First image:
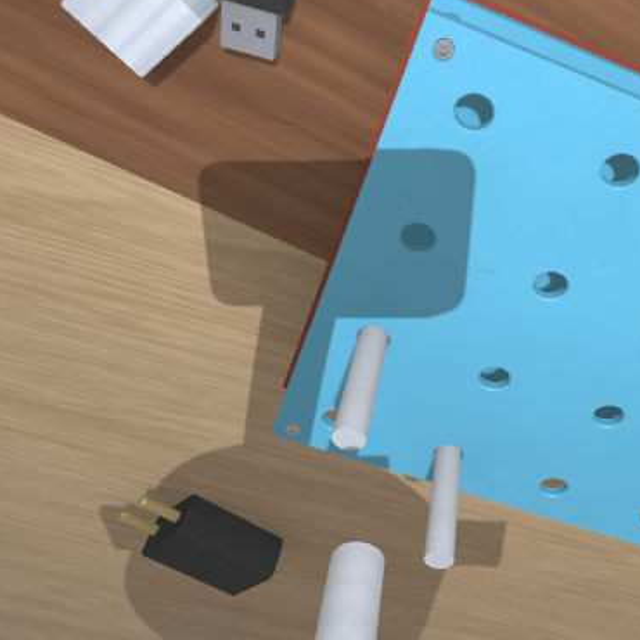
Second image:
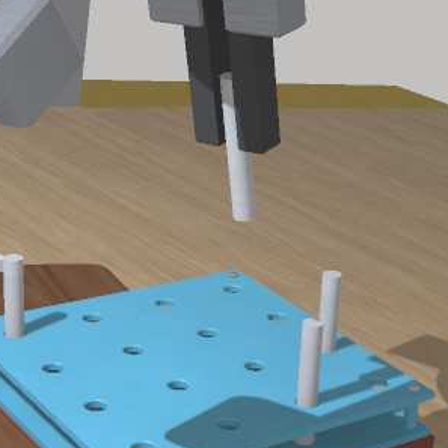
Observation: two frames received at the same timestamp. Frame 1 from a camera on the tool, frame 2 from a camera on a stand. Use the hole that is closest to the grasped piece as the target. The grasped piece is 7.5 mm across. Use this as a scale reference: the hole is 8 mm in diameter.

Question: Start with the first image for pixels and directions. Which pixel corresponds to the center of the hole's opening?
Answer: (417, 238)

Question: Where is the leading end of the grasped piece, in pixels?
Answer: (357, 561)

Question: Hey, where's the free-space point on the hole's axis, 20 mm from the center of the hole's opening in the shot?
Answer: (407, 293)

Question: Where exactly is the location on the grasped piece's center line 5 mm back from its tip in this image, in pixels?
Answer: (352, 593)

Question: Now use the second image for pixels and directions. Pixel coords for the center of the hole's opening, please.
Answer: (228, 423)

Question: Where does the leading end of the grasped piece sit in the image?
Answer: (244, 216)

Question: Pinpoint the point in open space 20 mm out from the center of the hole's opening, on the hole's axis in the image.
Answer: (231, 372)

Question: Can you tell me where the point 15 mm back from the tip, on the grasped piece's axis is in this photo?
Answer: (240, 173)

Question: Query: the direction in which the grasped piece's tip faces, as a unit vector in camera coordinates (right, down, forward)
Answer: [0.06, 0.87, 0.49]

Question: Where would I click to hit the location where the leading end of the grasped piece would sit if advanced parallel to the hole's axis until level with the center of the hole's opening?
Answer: (233, 420)

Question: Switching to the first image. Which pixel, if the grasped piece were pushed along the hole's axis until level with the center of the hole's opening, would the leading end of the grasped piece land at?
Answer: (418, 250)

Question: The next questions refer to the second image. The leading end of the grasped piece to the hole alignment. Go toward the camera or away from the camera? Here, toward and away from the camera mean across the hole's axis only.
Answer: toward

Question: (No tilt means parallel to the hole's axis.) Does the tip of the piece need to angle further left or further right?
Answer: Further left

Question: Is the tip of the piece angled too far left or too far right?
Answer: Too far right

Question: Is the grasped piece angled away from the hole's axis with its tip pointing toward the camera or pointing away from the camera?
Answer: away

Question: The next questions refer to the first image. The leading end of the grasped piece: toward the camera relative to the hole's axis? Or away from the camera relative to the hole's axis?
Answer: away

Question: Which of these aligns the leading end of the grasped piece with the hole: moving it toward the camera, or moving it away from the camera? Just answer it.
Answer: toward
